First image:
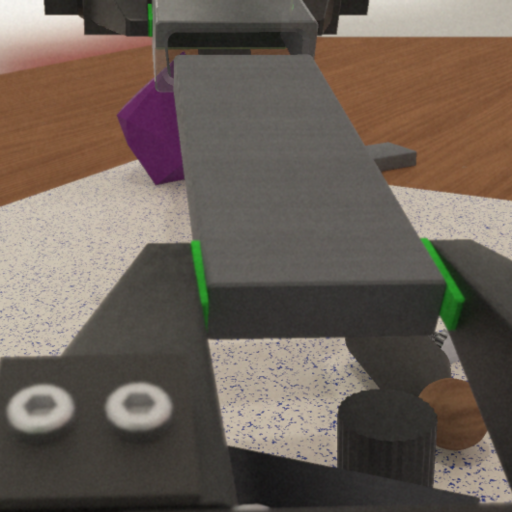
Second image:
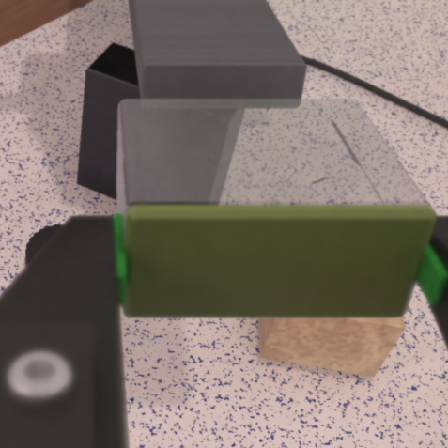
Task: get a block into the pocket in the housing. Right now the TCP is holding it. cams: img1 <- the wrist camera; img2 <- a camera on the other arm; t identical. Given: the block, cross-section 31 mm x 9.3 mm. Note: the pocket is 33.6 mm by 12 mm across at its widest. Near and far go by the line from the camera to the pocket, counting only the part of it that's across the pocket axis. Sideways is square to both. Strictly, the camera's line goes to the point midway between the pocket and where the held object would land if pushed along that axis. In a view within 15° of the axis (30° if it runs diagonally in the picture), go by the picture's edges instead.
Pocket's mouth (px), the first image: [235, 57]
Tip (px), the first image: [242, 74]
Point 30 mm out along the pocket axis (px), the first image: [251, 103]
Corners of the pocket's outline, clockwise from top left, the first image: [168, 33], [305, 33], [300, 80], [167, 80]
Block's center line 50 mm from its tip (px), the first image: [277, 176]
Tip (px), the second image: [223, 86]
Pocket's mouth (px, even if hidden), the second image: [233, 147]
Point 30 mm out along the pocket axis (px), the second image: [210, 79]
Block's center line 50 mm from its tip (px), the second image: [194, 5]
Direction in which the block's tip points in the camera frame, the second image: [0.00, 0.58, -0.82]
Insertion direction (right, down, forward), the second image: [0.00, 0.58, -0.82]
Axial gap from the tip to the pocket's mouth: 19.6 mm
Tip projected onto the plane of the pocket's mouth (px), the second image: [239, 132]
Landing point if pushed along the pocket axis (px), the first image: [232, 46]
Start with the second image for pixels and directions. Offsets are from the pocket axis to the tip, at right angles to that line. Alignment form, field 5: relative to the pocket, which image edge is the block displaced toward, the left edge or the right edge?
Right edge
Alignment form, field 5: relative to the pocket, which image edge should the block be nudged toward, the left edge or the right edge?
Left edge
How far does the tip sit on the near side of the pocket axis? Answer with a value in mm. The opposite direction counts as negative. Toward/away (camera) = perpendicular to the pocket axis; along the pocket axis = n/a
+2.2
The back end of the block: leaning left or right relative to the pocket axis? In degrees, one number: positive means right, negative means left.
+0.1
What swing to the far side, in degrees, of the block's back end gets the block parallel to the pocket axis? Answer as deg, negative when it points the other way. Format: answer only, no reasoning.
+0.2
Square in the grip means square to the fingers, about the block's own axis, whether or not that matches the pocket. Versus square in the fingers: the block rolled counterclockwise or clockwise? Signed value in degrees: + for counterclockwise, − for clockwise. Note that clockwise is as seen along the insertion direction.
0.0
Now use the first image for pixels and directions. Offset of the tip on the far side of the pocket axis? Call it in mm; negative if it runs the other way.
-2.9
